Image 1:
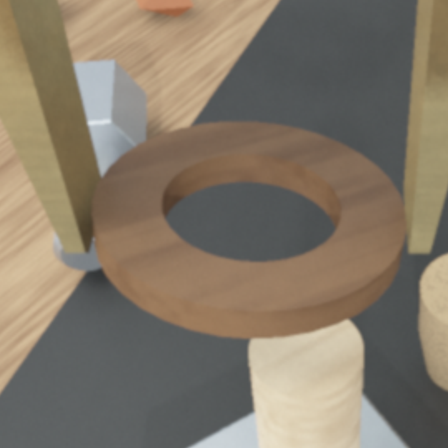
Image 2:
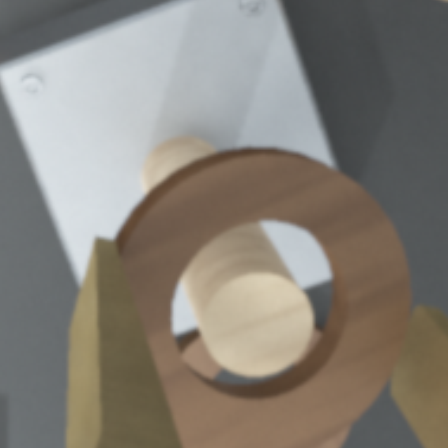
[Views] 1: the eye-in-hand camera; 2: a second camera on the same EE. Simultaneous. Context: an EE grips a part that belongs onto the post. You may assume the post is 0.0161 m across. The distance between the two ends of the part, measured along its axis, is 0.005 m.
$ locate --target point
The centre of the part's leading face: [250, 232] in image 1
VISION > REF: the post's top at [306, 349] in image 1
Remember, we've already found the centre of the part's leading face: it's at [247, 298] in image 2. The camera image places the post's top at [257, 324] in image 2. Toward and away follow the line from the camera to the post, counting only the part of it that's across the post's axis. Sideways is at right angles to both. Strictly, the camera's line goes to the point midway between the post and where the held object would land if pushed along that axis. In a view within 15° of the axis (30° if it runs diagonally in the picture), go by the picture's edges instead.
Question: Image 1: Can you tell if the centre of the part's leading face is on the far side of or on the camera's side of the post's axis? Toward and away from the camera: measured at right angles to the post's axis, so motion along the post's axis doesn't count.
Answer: Far side
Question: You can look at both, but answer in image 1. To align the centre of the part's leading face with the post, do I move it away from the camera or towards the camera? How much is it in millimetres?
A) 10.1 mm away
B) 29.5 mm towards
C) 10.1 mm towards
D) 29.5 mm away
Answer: C
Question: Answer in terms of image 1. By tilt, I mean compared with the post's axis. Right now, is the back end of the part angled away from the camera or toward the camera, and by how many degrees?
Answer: Away from the camera, 7 degrees
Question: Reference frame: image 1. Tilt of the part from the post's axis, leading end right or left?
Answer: Left
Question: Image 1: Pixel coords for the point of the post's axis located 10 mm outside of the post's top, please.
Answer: [304, 303]
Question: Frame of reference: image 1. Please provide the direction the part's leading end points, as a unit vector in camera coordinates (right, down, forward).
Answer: [-0.10, 0.76, 0.65]
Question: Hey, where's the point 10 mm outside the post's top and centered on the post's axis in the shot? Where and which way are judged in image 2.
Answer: [274, 359]
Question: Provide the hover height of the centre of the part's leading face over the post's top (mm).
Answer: 13.8 mm
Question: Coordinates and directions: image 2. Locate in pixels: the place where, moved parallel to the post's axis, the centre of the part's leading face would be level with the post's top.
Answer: [226, 255]
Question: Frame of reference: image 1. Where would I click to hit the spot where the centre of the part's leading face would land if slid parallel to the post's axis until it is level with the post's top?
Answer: [257, 298]
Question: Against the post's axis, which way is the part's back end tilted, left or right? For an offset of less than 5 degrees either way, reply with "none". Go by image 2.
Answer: Right
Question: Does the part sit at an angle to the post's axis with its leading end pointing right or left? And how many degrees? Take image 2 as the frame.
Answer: Left, 9 degrees
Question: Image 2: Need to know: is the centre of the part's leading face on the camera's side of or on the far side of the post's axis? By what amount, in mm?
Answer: Camera's side, 12.0 mm
